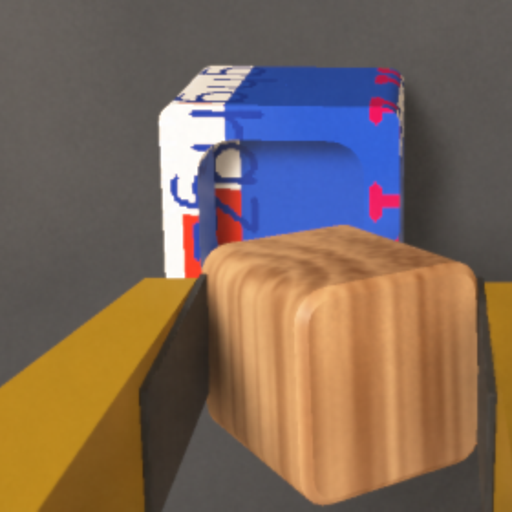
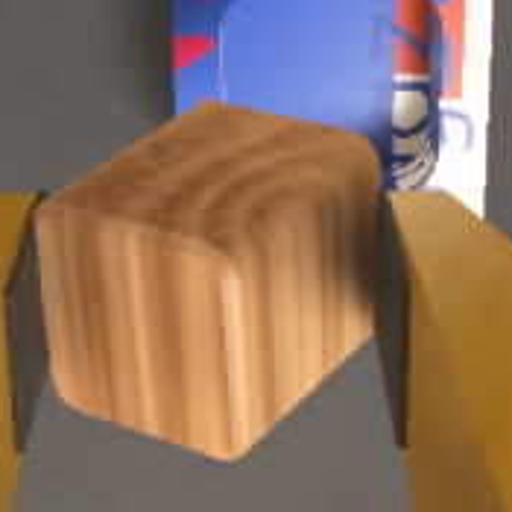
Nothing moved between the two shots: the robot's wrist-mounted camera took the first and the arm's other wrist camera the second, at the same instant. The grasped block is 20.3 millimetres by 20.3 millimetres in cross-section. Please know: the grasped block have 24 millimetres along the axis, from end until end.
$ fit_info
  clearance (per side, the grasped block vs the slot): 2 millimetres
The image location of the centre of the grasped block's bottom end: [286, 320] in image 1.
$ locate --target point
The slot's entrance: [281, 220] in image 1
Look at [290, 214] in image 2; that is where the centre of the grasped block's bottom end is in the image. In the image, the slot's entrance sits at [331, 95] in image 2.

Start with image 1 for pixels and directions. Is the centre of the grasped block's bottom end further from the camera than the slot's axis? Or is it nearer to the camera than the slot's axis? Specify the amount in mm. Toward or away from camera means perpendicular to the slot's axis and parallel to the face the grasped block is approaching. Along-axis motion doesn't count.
Nearer, 3.2 mm

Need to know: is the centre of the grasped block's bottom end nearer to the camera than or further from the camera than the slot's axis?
Nearer

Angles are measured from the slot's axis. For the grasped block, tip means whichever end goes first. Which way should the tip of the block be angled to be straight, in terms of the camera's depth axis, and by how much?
Toward the camera, 21°
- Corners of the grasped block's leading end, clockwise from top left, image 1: [205, 253], [354, 228], [359, 381], [212, 419]
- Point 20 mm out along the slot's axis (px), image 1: [259, 275]
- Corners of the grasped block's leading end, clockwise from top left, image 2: [200, 102], [377, 140], [379, 325], [213, 279]
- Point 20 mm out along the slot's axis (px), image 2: [341, 146]
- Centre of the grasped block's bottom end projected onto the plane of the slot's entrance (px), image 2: [281, 109]
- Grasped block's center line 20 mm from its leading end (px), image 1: [375, 369]
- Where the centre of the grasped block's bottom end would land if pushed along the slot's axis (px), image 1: [319, 210]
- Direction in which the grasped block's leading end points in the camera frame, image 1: [-0.55, -0.04, 0.83]

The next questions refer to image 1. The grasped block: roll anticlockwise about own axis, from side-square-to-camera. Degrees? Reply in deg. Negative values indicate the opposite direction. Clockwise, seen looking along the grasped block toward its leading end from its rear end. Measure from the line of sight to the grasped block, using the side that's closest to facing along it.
36
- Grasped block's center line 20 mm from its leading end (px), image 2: [162, 313]
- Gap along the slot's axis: 36.0 mm

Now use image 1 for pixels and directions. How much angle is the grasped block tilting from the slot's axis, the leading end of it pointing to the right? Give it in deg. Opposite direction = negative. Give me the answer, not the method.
-28

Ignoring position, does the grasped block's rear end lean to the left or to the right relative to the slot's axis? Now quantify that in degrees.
Right, 28°
